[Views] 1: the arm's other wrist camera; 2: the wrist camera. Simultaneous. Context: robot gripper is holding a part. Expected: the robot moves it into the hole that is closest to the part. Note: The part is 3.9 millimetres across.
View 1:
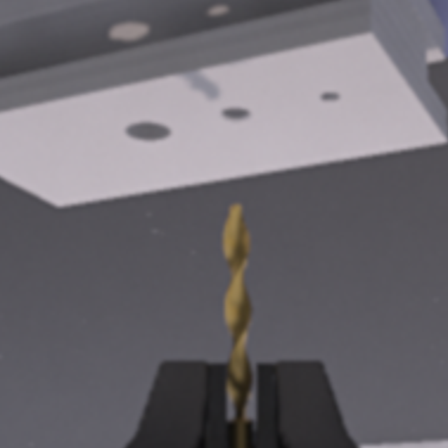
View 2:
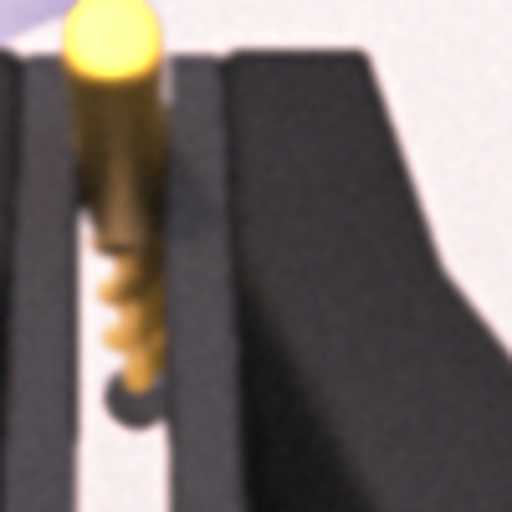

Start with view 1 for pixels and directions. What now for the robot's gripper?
Shift the part 0.5 mm farther from the camera. Then guide it straight in.
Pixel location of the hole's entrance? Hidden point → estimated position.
(235, 114)
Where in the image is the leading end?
(236, 208)
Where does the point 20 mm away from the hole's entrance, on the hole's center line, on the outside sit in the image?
(235, 247)
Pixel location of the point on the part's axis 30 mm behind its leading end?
(240, 417)
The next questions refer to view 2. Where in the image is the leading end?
(137, 357)
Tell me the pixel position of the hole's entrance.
(138, 396)
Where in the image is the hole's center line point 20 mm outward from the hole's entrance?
(140, 326)
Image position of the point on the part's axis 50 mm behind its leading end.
(115, 72)
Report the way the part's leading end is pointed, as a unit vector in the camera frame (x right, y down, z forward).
[0.02, 0.30, 0.95]
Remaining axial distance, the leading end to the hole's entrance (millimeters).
14.3 mm
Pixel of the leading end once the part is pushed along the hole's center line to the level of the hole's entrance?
(136, 405)
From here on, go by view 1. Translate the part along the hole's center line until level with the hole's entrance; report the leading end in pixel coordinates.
(236, 113)
